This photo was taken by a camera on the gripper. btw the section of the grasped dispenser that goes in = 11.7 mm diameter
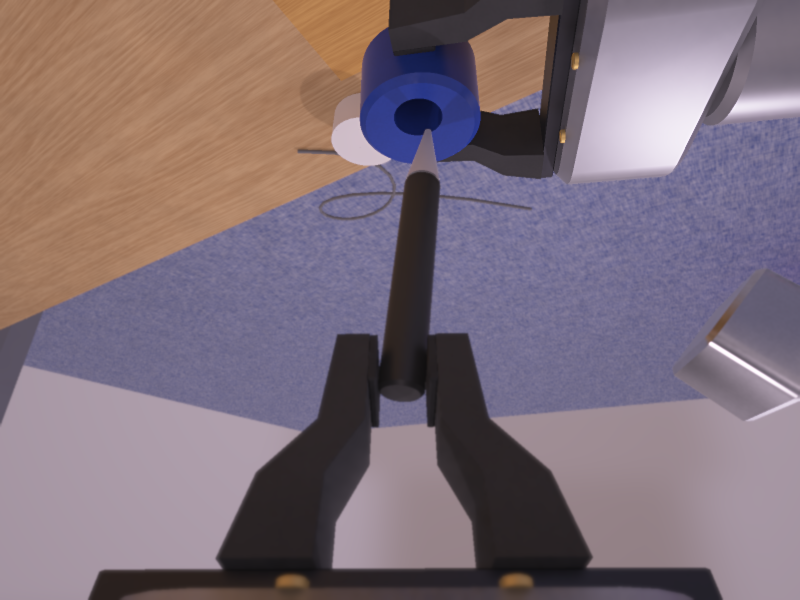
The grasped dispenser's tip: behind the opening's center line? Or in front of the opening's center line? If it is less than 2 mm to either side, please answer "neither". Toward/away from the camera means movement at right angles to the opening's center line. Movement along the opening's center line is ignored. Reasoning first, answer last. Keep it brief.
Tip at [428, 131], opening at [418, 117]
Gap along the axis ≈ 2.1 mm
Pushed straight in, it lands at [427, 127]
Its miss has a component of 10.0 px away from the viewer
Scale that way ≈ 2.07 px/mm
Offset = 10.0 / 2.07 = 4.8 mm
Final answer: Behind
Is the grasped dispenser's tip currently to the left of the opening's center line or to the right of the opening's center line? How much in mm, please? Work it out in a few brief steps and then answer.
Tip at [428, 131], opening at [418, 117]
Gap along the axis ≈ 2.1 mm
Pushed straight in, it lands at [427, 127]
Its miss has a component of 9.4 px to the right
Scale that way ≈ 2.77 px/mm
Offset = 9.4 / 2.77 = 3.4 mm
Final answer: Right, 3.4 mm
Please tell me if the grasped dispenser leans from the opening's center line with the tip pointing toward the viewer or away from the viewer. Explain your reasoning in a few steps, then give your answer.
If it were straight, the grasped dispenser would be seen about 46° from end-on
It's seen about 37° from end-on
Its back end leans 46 - 37 = 9° toward the viewer, so its tip points away from the viewer
Final answer: Away
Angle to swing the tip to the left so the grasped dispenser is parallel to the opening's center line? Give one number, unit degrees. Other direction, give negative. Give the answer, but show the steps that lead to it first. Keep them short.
Tip at [428, 131]
50 mm back along its center line: [417, 233]
If it were straight, that would be at [432, 249]
The difference has a component of 14.4 px to the left
At about 3.19 px/mm, that's 14.4 / 3.19 = 4.5 mm
Its back end leans asin(4.5 / 50) = 5° that way, so its tip points to the right
Final answer: 5
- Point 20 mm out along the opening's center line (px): [419, 161]
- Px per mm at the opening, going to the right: 2.8
